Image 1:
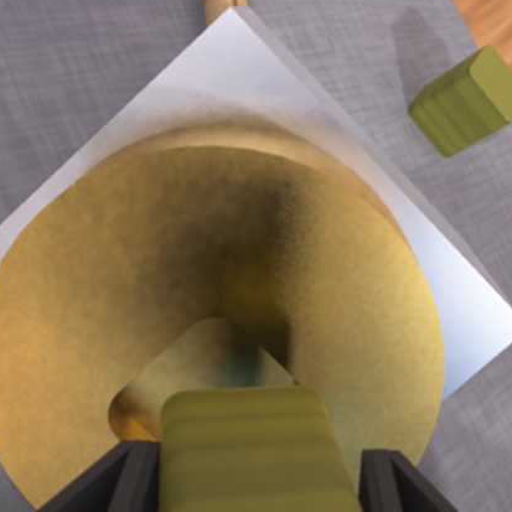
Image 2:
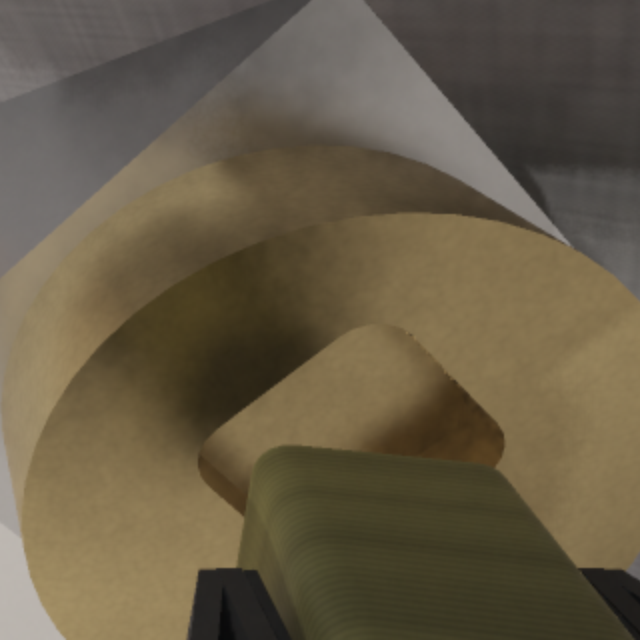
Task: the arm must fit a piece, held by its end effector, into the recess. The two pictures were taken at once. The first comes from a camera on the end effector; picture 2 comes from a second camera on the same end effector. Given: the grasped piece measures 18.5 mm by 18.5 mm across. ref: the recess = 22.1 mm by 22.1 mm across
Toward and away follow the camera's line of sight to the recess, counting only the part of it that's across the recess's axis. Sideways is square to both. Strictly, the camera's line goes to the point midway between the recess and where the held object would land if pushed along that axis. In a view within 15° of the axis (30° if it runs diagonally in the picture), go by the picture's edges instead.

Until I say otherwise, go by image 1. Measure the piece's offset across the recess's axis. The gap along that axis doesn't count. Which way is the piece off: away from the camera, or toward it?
toward
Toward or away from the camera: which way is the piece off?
Toward the camera
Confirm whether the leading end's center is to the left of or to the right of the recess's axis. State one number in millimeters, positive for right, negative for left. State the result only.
+3.8
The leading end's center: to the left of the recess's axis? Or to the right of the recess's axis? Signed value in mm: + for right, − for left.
+3.8
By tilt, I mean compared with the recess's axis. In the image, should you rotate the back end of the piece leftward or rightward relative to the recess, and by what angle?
Leftward, 10°
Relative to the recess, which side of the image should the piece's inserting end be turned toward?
Right
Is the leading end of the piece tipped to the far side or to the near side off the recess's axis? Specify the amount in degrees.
3° to the near side
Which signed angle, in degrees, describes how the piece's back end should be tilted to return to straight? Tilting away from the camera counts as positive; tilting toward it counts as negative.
-3°
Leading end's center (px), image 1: (240, 457)
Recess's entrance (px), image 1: (215, 417)
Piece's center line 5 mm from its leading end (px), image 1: (244, 487)
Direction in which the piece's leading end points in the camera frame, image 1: [-0.21, -0.25, 0.95]
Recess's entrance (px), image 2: (350, 455)
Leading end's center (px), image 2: (362, 550)
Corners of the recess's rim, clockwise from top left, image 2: (177, 459), (382, 304), (524, 451), (323, 585)
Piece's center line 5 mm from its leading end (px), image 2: (385, 598)
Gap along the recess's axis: 10.1 mm
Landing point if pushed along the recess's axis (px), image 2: (305, 464)
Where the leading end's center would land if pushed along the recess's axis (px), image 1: (245, 411)
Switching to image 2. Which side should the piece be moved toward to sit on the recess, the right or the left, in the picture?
right
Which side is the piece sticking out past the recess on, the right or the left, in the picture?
left
